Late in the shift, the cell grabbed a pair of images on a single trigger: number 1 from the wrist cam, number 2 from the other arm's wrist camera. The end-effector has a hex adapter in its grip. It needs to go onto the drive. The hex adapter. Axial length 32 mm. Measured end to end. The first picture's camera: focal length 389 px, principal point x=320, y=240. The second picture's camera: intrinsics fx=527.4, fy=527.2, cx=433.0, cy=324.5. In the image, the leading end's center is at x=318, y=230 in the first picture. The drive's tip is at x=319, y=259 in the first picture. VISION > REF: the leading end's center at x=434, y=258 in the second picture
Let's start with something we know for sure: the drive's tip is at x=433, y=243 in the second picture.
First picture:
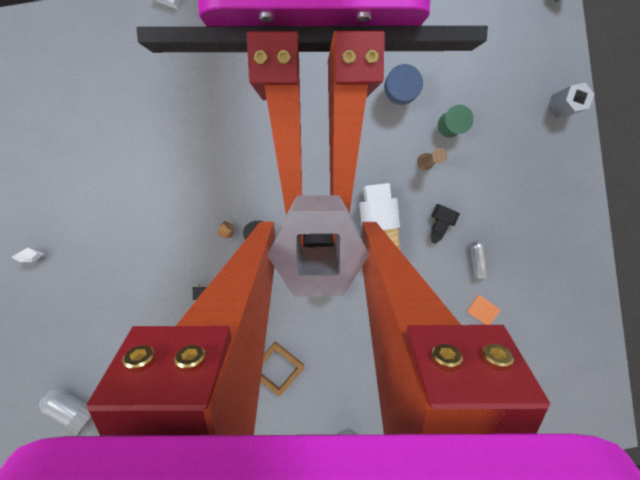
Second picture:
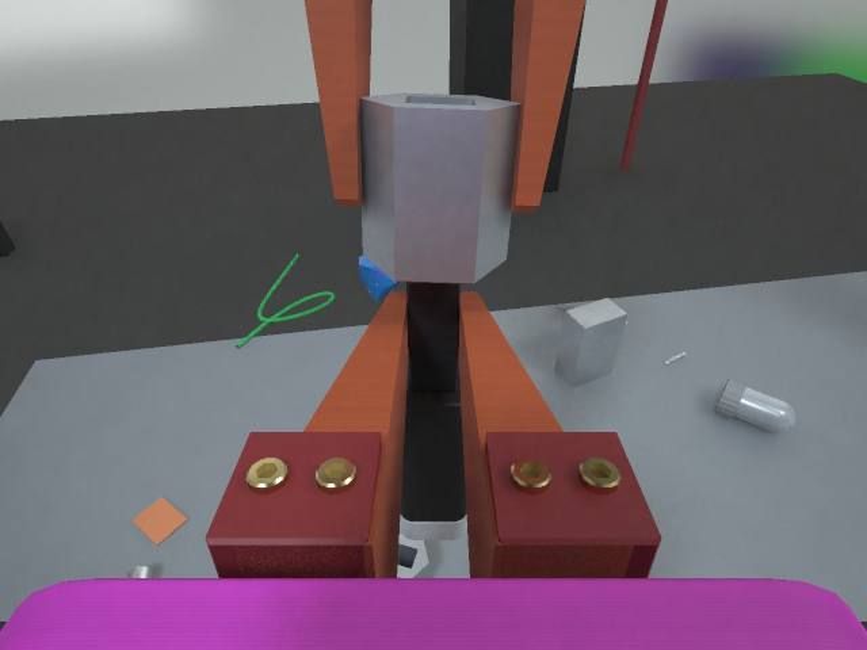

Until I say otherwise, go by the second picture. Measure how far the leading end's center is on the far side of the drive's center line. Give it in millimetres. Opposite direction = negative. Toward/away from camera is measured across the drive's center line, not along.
-12.0
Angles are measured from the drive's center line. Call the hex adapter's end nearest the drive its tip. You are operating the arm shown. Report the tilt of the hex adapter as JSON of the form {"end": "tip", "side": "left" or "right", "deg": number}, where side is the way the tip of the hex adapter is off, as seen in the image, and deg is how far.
{"end": "tip", "side": "left", "deg": 2}
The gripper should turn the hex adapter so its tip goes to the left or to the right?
So the tip goes to the right.
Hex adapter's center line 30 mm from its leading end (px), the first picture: x=318, y=253
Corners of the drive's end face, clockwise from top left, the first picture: x=305, y=247, x=332, y=246, x=332, y=272, x=306, y=272
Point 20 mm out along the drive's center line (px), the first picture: x=321, y=278
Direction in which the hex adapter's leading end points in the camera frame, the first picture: [0.00, -0.25, 0.97]
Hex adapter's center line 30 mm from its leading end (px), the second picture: x=440, y=109
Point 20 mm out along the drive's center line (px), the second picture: x=433, y=156
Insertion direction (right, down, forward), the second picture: [0.00, 0.89, 0.46]
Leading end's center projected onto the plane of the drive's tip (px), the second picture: x=434, y=261
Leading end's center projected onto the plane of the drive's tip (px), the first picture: x=318, y=230
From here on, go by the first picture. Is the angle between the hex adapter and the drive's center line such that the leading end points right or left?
Right
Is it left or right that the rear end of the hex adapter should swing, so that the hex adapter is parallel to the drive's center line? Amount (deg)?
Right, 2 deg
